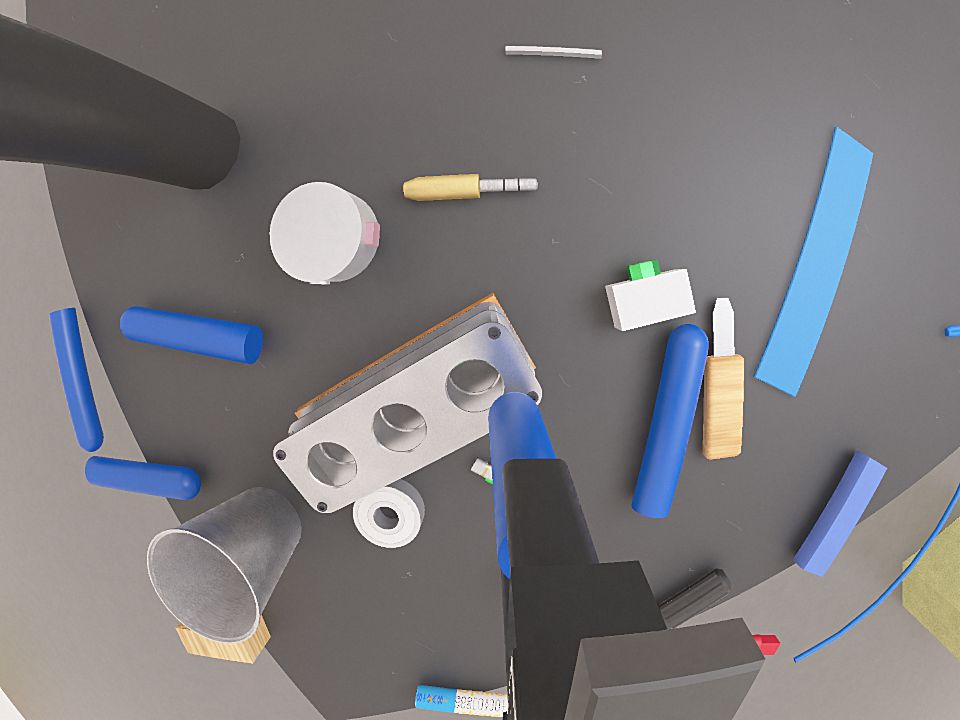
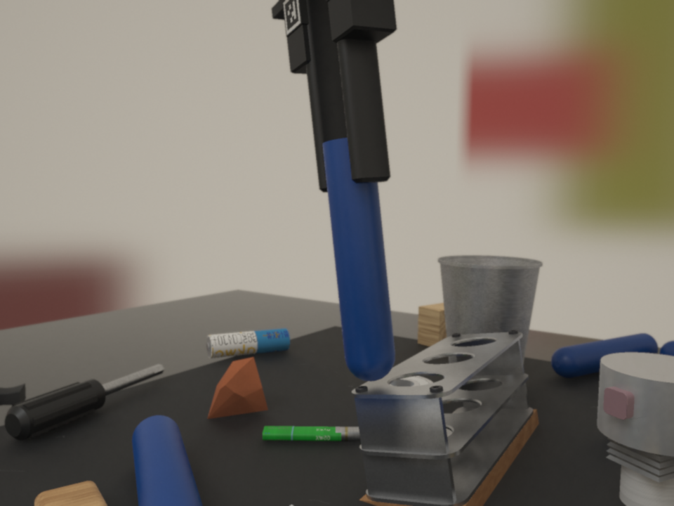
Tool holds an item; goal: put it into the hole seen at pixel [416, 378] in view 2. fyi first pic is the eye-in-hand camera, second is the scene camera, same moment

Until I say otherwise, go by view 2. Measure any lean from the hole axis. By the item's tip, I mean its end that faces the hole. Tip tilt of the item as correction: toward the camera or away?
As correction, the tip should be tilted 2° toward the camera.
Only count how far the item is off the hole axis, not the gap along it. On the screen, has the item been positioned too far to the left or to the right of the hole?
It has been positioned too far to the left.
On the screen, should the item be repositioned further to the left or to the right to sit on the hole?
It should be repositioned further to the right.
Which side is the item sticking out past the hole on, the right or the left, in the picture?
left
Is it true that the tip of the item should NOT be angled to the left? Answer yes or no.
yes
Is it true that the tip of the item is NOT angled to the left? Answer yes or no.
no
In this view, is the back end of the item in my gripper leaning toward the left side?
No
